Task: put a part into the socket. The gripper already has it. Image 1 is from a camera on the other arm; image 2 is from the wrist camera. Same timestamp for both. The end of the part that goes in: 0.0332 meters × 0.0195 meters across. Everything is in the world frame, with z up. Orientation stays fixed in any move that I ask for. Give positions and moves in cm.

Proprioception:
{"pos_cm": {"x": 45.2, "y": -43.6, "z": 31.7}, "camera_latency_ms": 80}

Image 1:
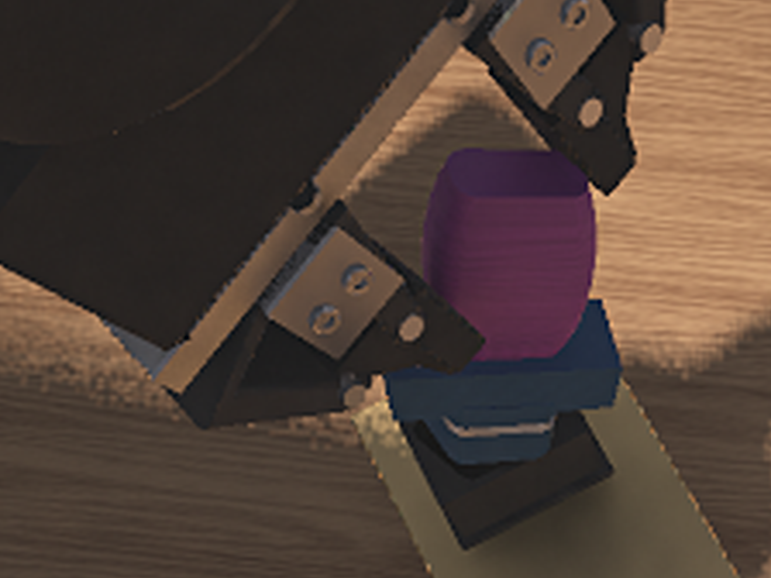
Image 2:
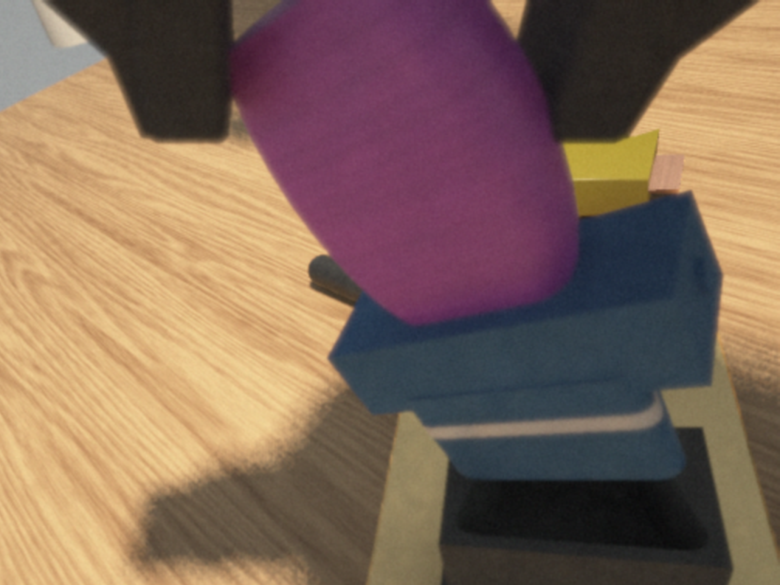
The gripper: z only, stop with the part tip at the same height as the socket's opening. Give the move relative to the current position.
{"x": 0.0, "y": 0.0, "z": -0.7}
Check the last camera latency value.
80 ms
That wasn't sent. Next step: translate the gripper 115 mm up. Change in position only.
{"x": 0.0, "y": 0.0, "z": 11.5}
